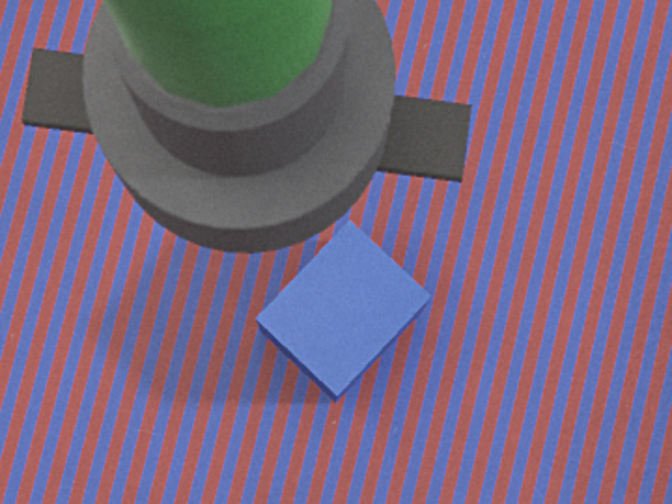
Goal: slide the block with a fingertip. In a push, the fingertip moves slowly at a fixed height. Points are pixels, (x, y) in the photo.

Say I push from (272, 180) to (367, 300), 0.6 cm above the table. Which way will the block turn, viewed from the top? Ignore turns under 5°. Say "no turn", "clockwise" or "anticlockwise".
clockwise

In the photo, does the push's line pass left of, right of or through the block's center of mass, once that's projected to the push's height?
Right of it

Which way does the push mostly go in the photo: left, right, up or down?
down
